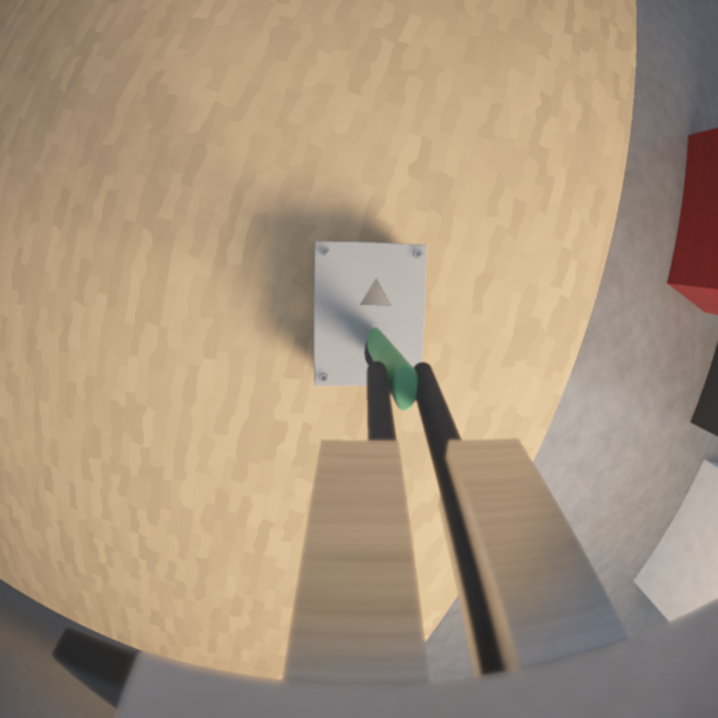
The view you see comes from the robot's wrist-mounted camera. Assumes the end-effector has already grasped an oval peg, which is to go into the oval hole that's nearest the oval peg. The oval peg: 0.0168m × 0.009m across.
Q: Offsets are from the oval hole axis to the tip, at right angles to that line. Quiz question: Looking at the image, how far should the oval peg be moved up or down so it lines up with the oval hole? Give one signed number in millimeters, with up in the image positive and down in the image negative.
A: -6 mm
